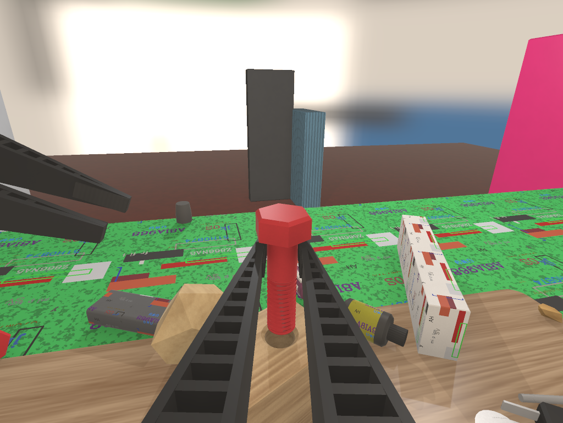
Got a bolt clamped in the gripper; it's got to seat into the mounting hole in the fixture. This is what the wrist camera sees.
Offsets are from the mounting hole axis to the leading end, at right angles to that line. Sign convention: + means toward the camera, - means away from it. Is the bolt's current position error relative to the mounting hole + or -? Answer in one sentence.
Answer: The error is -.

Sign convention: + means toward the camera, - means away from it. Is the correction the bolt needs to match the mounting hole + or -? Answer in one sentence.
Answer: The correction is +.

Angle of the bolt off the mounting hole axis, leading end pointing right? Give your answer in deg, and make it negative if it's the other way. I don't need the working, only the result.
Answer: 0

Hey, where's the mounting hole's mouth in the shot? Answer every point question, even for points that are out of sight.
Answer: (279, 333)

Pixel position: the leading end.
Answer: (281, 325)

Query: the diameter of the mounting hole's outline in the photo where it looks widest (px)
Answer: 30

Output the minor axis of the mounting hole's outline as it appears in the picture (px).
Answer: 22

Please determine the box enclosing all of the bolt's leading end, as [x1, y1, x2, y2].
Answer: [268, 316, 294, 335]

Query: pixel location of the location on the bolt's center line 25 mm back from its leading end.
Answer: (281, 287)

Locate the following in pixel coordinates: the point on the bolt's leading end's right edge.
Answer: (294, 325)

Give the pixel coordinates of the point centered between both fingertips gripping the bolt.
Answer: (282, 245)

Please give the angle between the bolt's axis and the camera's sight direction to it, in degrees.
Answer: 49

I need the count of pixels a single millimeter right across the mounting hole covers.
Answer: 1.8

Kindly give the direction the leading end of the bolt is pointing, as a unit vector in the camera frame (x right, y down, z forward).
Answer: [-0.01, 0.93, 0.35]

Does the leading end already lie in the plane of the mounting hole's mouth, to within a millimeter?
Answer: no

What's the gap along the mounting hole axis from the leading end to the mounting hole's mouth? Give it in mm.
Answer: 3.6 mm

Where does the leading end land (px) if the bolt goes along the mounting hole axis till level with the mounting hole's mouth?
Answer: (281, 330)
